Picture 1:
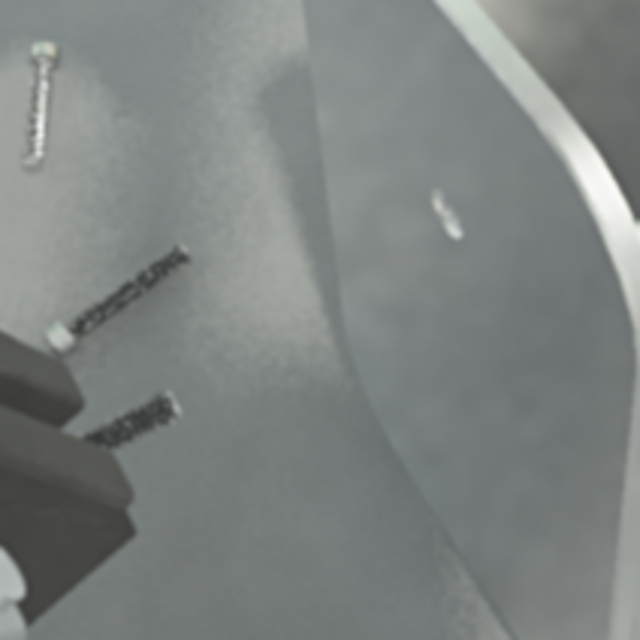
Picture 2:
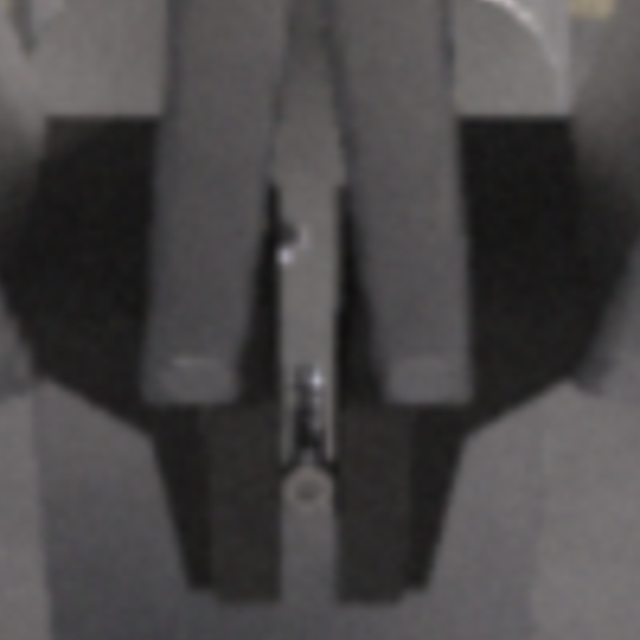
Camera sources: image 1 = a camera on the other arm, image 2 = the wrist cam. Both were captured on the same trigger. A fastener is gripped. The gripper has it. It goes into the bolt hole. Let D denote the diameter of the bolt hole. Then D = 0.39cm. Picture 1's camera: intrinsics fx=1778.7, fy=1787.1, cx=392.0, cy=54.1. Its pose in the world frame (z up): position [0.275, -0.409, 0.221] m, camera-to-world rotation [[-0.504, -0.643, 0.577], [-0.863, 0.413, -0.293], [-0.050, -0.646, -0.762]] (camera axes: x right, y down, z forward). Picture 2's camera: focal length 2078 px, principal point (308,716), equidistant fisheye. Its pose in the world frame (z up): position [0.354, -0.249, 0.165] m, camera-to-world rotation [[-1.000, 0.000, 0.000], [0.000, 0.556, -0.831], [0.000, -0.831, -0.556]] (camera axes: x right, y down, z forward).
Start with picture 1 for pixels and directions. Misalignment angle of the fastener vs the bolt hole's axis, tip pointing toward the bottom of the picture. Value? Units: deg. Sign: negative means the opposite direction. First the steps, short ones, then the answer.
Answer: Tip at (174,403)
10 mm back along its center line: (68,459)
If it were straight, that would be at (68,459)
The difference has a component of 0.0 px toward the top of the picture
At about 11.93 px/mm, that's 0.0 / 11.93 = 0.0 mm
Its rear end leans asin(0.0 / 10) = 0° that way
Answer: 0
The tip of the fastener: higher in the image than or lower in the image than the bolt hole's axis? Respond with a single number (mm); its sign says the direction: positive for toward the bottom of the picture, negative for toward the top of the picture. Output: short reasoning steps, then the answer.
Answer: Tip at (174,403), bolt hole at (446,213)
Gap along the axis ≈ 29.3 mm
Pushed straight in, it lands at (462,252)
Its miss has a component of 42.1 px toward the bottom of the picture
Scale that way ≈ 11.09 px/mm
Offset = 42.1 / 11.09 = 3.8 mm
Answer: 3.8
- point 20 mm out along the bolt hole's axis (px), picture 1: (251,313)
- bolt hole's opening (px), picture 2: (282,237)
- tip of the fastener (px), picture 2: (308,377)
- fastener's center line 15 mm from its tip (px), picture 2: (308,448)
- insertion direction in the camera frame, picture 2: [0.00, -0.56, 0.83]
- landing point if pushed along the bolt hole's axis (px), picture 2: (308,262)
